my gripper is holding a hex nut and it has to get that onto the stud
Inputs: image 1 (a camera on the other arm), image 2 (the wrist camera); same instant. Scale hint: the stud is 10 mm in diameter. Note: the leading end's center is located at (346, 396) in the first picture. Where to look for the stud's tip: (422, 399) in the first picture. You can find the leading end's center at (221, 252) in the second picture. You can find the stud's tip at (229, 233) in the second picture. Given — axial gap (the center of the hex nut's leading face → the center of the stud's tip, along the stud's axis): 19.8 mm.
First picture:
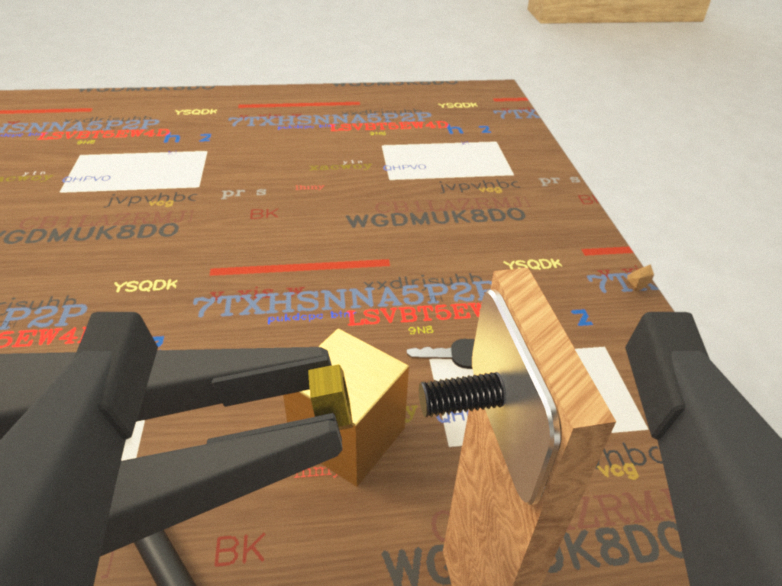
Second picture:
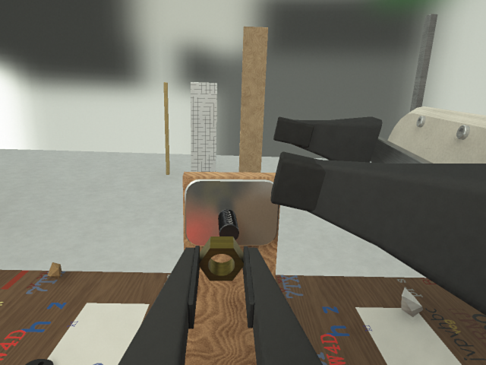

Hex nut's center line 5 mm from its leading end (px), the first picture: (328, 399)
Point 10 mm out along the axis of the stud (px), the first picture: (385, 404)
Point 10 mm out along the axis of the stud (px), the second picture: (230, 242)
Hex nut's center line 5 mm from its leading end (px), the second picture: (221, 259)
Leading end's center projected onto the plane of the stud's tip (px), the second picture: (220, 233)
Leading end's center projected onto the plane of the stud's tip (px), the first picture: (418, 386)
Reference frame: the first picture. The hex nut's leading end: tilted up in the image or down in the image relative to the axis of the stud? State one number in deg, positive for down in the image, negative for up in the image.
-3.7
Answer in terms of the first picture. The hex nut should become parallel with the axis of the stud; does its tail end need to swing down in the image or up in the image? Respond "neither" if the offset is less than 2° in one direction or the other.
Up
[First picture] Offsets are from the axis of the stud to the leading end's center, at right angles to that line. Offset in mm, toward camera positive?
-2.4 mm
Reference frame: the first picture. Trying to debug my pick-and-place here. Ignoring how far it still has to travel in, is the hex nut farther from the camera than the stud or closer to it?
Farther
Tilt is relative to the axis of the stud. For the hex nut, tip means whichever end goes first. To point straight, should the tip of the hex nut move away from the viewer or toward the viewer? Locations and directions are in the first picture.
away
